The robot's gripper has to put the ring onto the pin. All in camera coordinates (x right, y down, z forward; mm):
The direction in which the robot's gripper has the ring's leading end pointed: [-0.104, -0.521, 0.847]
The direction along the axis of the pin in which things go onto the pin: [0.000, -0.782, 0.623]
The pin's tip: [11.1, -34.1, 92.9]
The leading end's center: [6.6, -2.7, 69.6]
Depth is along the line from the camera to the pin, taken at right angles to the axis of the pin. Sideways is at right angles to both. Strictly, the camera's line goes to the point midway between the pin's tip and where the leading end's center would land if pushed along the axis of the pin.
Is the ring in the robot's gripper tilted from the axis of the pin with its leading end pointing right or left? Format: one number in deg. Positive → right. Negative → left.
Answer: -9

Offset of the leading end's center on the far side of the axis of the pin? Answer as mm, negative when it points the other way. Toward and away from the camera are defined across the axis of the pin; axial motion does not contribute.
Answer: +0.6

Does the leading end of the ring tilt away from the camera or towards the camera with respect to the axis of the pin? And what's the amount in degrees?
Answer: away, 19°

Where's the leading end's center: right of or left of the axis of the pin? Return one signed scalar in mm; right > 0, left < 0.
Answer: -4.6
